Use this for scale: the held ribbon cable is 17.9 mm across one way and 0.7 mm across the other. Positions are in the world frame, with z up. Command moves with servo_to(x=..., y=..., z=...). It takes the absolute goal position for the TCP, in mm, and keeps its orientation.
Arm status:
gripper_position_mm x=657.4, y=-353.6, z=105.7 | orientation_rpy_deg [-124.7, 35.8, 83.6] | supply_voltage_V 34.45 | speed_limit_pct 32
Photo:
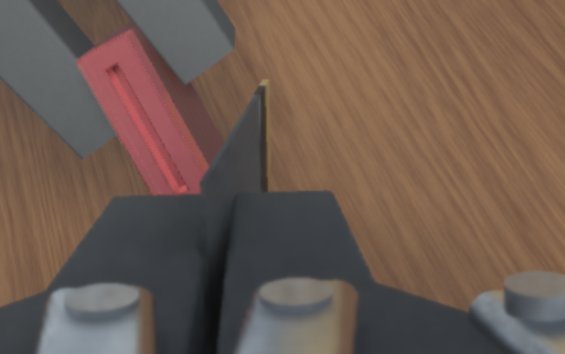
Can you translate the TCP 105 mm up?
servo_to(x=657.4, y=-353.6, z=210.7)
